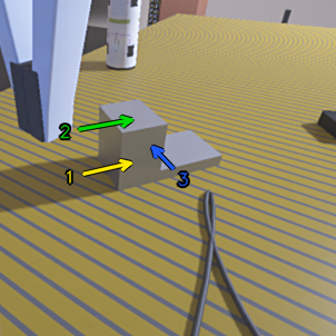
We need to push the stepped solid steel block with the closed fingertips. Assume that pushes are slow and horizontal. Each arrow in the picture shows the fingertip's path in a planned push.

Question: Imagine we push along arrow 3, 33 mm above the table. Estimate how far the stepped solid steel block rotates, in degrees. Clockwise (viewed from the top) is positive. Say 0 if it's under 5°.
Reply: 0
